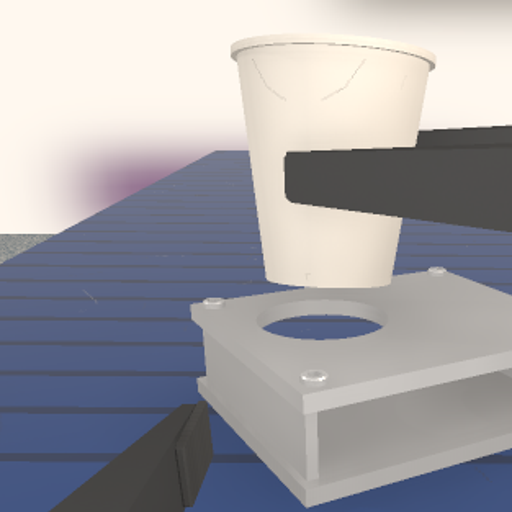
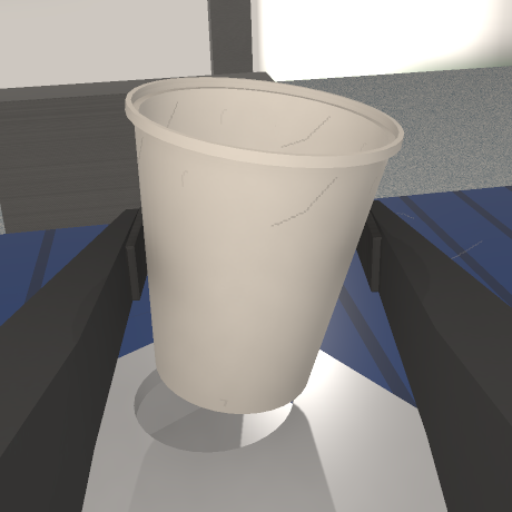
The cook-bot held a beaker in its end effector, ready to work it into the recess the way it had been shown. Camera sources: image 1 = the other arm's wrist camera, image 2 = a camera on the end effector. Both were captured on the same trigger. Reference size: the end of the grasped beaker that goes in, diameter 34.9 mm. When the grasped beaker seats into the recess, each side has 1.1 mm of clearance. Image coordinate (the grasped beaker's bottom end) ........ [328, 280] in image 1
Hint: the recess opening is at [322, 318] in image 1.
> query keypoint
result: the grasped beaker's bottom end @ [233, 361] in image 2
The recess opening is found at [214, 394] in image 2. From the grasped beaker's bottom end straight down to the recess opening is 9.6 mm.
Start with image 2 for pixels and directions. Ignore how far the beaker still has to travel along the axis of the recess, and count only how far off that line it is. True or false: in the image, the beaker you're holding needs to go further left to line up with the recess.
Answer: True
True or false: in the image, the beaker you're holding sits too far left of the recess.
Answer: False
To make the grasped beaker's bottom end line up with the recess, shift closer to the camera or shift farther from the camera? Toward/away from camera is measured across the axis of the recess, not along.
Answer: farther
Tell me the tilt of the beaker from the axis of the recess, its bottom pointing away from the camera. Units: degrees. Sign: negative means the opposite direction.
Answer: 1.0
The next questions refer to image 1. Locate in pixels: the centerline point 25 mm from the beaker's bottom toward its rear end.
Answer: [331, 188]
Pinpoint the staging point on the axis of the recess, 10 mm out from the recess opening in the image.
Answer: [322, 283]
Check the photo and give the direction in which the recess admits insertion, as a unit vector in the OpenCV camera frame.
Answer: [-0.01, 0.92, 0.39]
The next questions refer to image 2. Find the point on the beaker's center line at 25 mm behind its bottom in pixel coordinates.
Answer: [245, 264]
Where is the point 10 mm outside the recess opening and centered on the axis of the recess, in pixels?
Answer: [211, 359]
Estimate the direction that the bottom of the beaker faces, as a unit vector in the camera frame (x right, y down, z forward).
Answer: [-0.12, 0.92, 0.37]
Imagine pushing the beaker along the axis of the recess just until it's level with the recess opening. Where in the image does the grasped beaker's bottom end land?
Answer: [234, 396]
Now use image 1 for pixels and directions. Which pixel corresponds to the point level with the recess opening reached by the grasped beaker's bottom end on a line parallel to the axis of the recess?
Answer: [329, 313]
